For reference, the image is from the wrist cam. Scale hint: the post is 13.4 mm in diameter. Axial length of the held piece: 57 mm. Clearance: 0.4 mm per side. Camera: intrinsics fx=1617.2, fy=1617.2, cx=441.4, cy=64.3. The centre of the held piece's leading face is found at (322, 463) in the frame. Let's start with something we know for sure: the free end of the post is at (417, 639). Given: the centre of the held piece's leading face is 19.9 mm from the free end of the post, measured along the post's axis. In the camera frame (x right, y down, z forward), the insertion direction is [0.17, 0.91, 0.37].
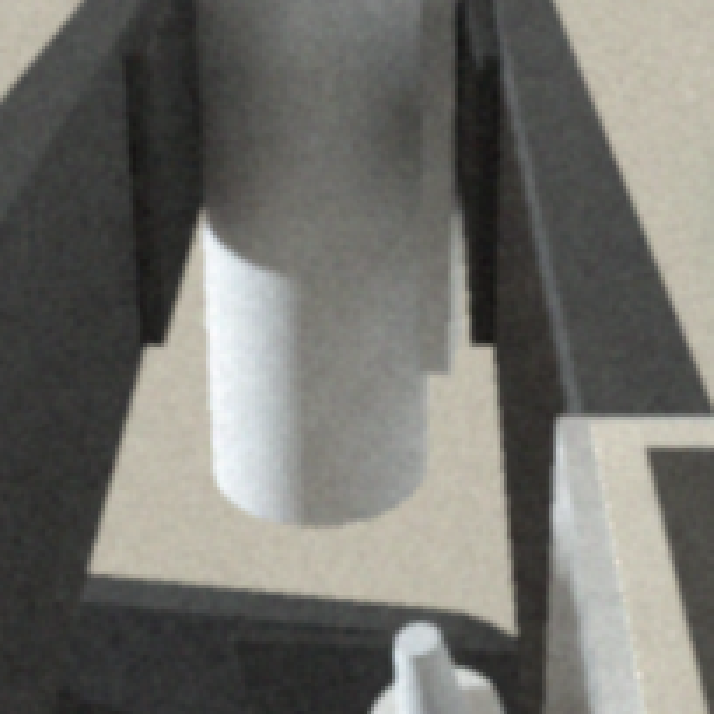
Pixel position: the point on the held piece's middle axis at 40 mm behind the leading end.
(315, 21)
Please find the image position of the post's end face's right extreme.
(439, 633)
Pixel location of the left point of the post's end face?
(395, 645)
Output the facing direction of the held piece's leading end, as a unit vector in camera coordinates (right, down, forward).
[-0.01, 0.94, 0.35]
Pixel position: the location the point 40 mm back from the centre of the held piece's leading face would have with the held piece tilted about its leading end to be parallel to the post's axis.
(218, 32)
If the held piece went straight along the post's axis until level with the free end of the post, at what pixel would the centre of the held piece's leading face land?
(366, 645)
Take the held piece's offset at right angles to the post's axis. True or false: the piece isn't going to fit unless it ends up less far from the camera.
True
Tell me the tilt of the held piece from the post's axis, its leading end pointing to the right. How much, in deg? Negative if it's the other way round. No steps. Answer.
-11
